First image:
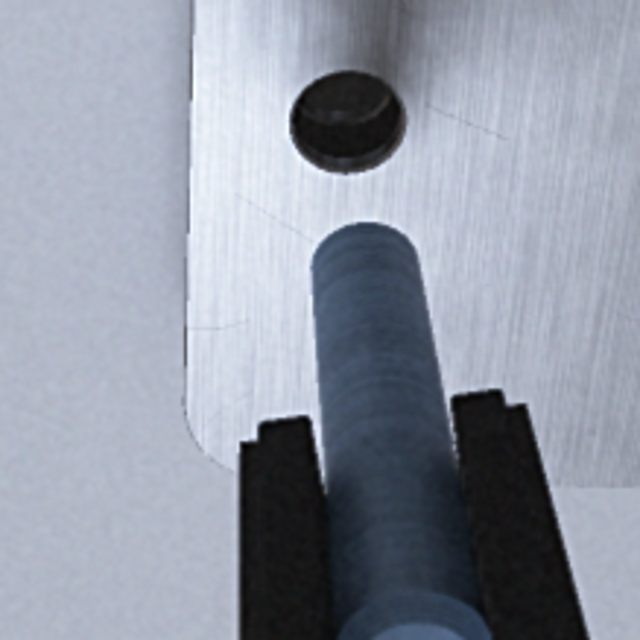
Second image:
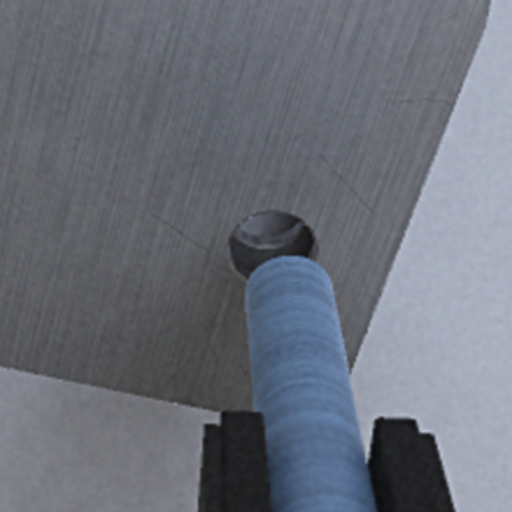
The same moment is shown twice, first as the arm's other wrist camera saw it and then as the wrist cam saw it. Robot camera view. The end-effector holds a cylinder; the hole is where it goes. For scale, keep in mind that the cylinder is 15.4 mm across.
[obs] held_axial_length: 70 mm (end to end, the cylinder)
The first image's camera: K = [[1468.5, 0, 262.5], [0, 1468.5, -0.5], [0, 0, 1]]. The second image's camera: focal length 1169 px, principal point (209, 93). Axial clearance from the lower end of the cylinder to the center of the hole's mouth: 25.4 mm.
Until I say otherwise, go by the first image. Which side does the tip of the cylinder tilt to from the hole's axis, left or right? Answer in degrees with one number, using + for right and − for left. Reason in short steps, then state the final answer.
Tip at (364, 260)
50 mm back along its center line: (396, 515)
If it were straight, that would be at (398, 517)
The difference has a component of 1.3 px left
At about 9.05 px/mm, that's 1.3 / 9.05 = 0.1 mm
Its back end leans asin(0.1 / 50) = 0° that way
=> 0

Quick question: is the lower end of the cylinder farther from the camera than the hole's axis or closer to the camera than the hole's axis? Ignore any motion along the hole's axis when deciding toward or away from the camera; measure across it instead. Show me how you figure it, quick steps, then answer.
The first image: tip at (364, 260), hole at (347, 123)
The second image: tip at (287, 286), hole at (272, 250)
Let g be the gap along the axis, d the offset away from the first image's camera, and s the offset to the right in the first image
s ≈ -0.3 mm
In the first image it looks 19.5 mm out along the axis: 0.48 g + 0.87 d = 19.5
In the second image it looks 6.6 mm out along the axis: 0.53 g - 0.83 d - 0.17 s = 6.6
Solving: g = 25.5 mm, d = 8.4 mm
=> Farther
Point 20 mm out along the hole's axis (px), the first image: (357, 190)
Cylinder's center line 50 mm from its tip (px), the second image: (315, 490)
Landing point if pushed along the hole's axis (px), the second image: (278, 215)
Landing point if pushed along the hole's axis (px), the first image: (352, 169)

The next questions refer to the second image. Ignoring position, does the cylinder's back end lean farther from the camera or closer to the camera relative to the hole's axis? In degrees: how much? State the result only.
0°
